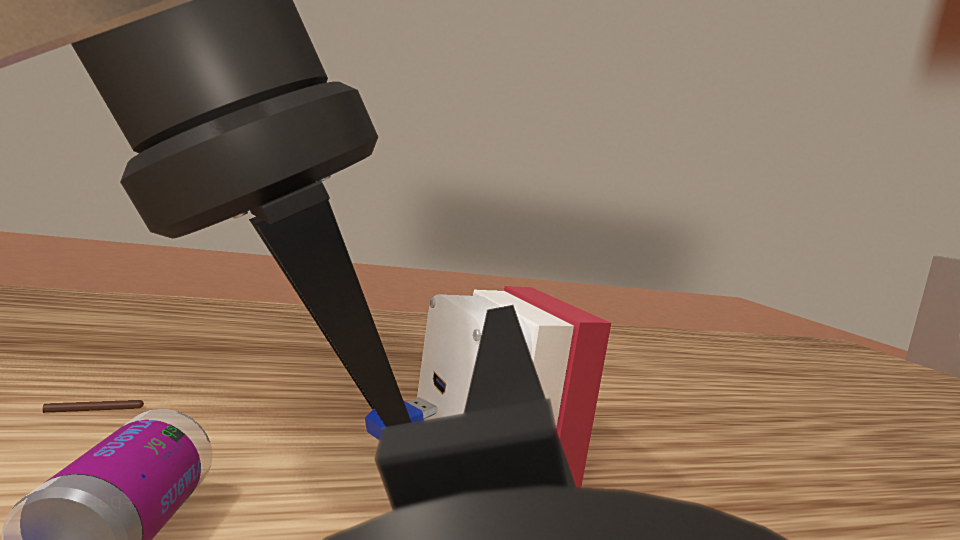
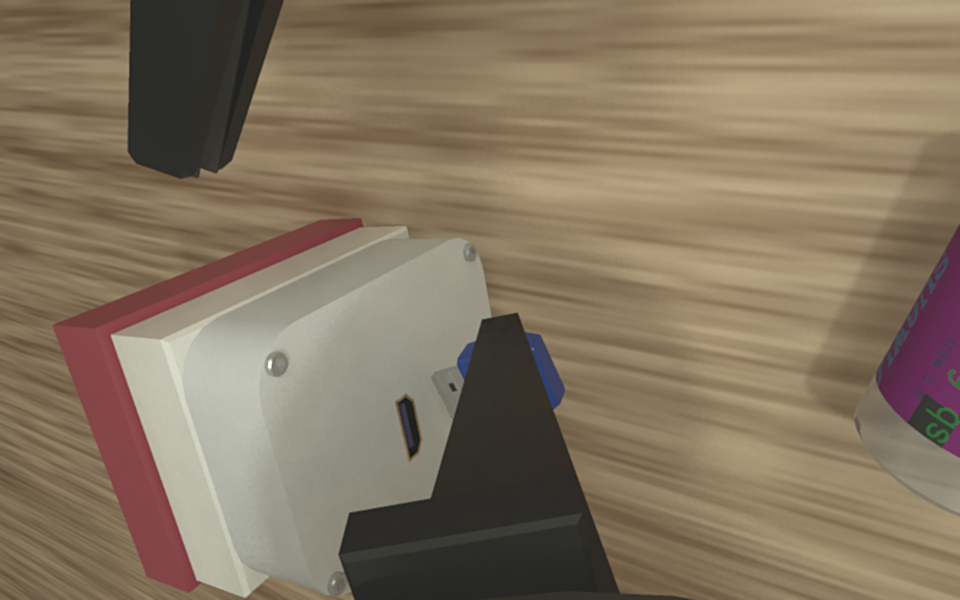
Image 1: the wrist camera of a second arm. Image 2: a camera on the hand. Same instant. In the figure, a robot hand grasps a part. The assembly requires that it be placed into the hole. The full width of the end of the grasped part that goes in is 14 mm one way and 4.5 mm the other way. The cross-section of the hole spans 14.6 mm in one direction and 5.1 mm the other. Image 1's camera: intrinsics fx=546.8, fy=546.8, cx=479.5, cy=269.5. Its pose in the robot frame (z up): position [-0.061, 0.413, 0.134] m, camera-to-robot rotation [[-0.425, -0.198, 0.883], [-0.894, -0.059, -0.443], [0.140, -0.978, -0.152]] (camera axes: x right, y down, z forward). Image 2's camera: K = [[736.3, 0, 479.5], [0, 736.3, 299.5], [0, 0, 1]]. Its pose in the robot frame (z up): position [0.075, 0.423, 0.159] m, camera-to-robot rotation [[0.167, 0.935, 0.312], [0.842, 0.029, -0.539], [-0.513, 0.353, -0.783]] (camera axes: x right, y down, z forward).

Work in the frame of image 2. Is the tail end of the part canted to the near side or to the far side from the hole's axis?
Far side

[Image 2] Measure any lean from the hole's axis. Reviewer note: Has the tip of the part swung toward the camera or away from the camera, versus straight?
The tip has swung 3.1° toward the camera.

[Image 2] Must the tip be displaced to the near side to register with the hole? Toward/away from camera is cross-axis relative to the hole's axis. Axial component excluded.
Yes

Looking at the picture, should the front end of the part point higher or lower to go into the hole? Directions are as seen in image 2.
higher

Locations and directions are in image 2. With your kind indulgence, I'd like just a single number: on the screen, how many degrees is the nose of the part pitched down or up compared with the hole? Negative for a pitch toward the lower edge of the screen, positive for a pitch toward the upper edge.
-19.7°

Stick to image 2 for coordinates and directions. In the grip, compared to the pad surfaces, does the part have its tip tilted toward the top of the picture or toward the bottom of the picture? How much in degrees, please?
Down, 13.7°
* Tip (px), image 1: x=428, y=405
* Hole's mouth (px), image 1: x=439, y=383
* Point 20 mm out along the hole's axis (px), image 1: x=396, y=385
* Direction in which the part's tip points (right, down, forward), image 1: [0.76, -0.22, 0.61]
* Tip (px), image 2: x=446, y=398
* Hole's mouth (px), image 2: x=410, y=426
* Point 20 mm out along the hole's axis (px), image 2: x=482, y=437
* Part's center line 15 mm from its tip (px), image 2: x=501, y=382
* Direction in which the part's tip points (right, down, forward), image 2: [-0.86, 0.29, 0.41]
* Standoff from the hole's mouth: 5.0 mm
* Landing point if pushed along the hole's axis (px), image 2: x=429, y=395
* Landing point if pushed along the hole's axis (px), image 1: x=439, y=405
